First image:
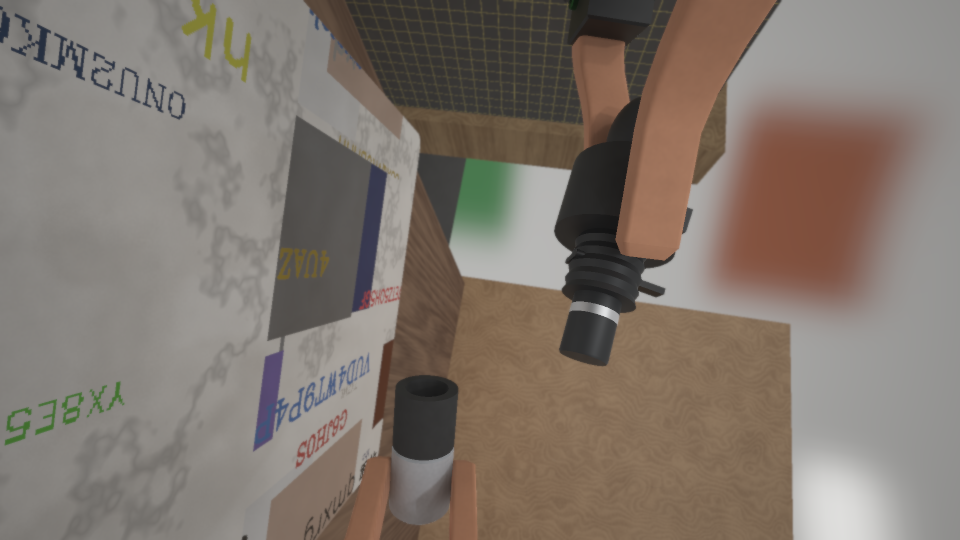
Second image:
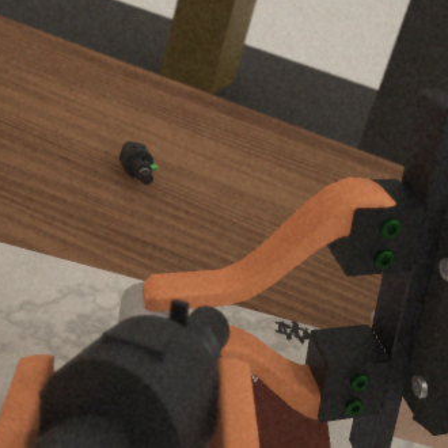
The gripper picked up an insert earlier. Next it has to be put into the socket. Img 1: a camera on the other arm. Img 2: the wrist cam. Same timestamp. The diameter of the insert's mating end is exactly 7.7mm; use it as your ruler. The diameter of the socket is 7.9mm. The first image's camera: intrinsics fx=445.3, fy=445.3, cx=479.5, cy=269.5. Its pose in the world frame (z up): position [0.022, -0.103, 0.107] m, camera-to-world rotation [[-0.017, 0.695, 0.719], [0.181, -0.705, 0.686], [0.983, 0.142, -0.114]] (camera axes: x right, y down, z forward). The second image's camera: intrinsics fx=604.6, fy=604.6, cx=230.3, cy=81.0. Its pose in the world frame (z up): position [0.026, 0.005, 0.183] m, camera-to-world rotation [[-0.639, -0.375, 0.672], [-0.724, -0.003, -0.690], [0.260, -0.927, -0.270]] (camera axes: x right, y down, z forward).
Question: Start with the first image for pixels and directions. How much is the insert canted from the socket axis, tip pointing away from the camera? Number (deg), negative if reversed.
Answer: -27
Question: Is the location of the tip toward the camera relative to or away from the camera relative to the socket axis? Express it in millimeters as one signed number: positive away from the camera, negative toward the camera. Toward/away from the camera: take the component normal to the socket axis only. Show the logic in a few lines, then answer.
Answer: The first image: tip at (582, 358), socket at (427, 387)
The second image: tip at (209, 327), socket at (137, 382)
Let g be the gap along the axis, d the offset away from the first image's camera, and s the offset to the right in the first image
s ≈ 25.6 mm
In the first image it looks 5.2 mm out along the axis: 0.91 g + 0.4 d - 0.07 s = 5.2
In the second image it looks 11.0 mm across the axis (right is positive): -1.0 d + 0.08 s = 11.0
Solving: g = 11.6 mm, d = -9.0 mm
So: -9.0
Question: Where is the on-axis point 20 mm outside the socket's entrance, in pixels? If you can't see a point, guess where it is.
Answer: (434, 280)
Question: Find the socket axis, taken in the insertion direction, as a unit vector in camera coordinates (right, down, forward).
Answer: [-0.08, 0.98, 0.15]
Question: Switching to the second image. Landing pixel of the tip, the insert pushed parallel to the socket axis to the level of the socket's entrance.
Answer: (207, 282)
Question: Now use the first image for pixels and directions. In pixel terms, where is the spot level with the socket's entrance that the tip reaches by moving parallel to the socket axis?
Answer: (574, 427)
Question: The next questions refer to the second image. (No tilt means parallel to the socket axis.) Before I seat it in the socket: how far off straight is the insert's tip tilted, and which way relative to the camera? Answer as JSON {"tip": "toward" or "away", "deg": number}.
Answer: {"tip": "away", "deg": 17}
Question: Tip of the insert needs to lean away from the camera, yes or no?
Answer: No
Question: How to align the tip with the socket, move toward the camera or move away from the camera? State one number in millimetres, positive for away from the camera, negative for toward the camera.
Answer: +24.0
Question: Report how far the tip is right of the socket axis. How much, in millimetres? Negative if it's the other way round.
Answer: +12.6
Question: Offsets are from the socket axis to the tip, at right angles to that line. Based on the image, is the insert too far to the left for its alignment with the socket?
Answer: No
